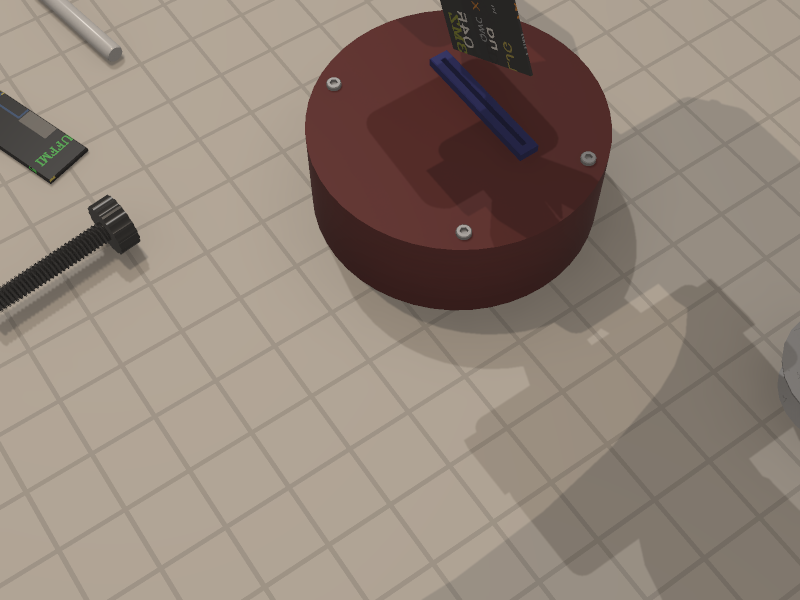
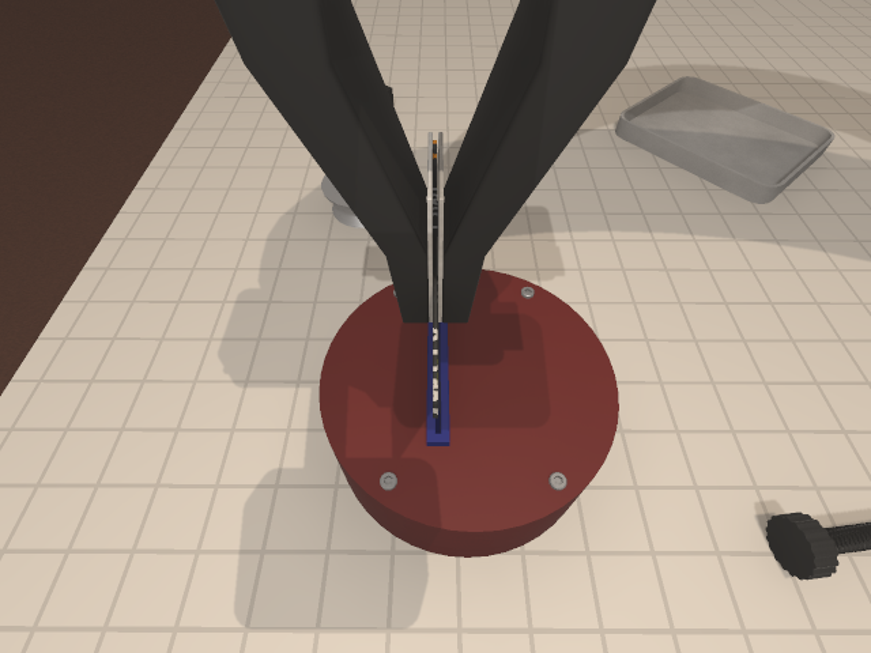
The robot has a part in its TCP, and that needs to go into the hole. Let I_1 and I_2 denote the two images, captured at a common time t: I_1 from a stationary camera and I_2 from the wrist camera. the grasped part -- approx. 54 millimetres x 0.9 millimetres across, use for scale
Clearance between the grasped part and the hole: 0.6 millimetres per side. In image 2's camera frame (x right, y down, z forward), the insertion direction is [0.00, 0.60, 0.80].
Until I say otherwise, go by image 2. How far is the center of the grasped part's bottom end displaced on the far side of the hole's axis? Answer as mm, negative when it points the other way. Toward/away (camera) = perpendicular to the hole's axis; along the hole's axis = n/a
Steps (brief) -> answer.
Image 2: tip at [437, 328], hole at [437, 370]
Image 1: tip at [491, 62], hole at [482, 100]
Let g be the gap along the axis, d the offset away from image 2's camera, and s the offset to the right in image 2
s ≈ -0.2 mm
In image 2 it looks 15.8 mm out along the axis: 0.52 g + 0.86 d = 15.8
In image 1 it looks 14.9 mm out along the axis: 0.65 g - 0.58 d - 0.49 s = 14.9
Solving: g = 25.4 mm, d = 3.0 mm
So: 3.0
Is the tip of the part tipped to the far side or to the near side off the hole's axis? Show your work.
If it were straight, the part would be seen about 37° from end-on
It's seen about 7° from end-on
Its back end leans 37 - 7 = 30° to the near side, so its tip points to the far side
So: Far side
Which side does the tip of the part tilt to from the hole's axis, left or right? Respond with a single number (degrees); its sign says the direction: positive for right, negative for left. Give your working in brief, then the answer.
Tip at [437, 328]
50 mm back along its center line: [436, 305]
If it were straight, that would be at [438, 225]
The difference has a component of 1.1 px left
At about 3.59 px/mm, that's 1.1 / 3.59 = 0.3 mm
Its back end leans asin(0.3 / 50) = 0° that way
So: 0
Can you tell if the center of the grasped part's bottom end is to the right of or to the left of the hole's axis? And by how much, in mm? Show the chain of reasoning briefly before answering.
Tip at [437, 328], hole at [437, 370]
Gap along the axis ≈ 25.4 mm
Pushed straight in, it lands at [437, 364]
Its miss has a component of 0.4 px left
Scale that way ≈ 2.39 px/mm
Offset = 0.4 / 2.39 = 0.2 mm
So: 0.2 mm left
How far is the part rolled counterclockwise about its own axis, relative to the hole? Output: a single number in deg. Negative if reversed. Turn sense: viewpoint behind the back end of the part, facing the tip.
0
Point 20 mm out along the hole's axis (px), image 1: [485, 66]
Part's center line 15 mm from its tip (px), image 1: [482, 26]
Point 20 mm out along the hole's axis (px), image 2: [438, 343]
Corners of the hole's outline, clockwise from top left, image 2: [435, 318], [440, 318], [441, 432], [435, 432]
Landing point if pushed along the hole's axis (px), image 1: [487, 104]
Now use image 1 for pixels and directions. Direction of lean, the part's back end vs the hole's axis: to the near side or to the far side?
Far side
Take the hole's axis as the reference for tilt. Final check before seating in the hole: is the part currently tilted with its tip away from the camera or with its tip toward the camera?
It is tilted with its tip 24° toward the camera.
